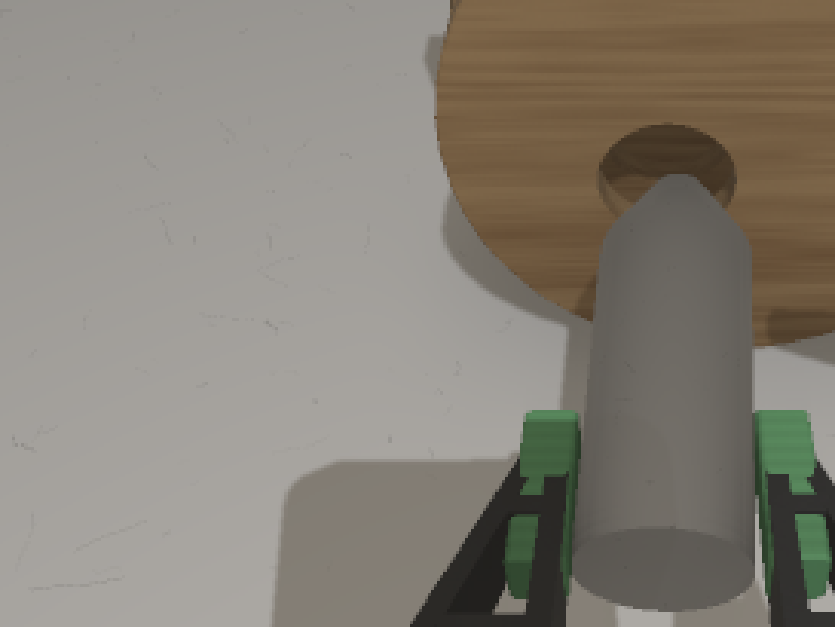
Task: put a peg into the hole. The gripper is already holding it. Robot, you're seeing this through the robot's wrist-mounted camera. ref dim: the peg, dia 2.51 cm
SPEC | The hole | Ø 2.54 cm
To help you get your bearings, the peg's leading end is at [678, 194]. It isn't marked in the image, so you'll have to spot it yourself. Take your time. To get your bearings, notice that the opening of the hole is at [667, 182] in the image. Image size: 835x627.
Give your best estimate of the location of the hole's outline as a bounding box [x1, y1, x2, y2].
[597, 124, 736, 234]
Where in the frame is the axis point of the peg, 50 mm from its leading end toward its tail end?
[668, 434]
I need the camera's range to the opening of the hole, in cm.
19.6 cm
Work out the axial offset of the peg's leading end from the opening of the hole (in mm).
9.6 mm
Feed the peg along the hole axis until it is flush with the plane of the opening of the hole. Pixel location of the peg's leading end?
[678, 158]
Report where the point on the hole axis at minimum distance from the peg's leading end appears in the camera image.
[667, 218]
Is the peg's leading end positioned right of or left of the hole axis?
Right
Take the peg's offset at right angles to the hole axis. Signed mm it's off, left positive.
-2.1 mm
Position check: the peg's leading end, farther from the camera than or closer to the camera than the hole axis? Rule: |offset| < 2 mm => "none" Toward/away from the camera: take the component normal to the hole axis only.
Closer
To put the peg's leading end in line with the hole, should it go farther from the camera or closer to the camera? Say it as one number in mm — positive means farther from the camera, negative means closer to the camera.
5.4
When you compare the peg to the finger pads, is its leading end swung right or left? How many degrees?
Right, 2°
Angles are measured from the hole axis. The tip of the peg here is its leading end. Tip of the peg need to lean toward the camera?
No
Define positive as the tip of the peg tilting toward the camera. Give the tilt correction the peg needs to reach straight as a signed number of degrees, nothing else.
-2
